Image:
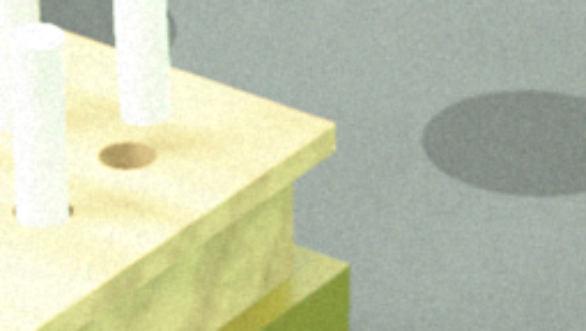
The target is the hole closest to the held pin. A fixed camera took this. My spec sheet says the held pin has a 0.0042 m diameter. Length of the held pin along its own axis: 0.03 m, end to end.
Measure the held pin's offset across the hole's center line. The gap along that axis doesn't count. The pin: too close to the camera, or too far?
Too far
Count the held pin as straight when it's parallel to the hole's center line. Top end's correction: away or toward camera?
toward
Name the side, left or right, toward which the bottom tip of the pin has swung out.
right
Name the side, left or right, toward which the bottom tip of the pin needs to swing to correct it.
left
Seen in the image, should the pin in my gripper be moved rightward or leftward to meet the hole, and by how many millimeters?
Leftward, 2 mm
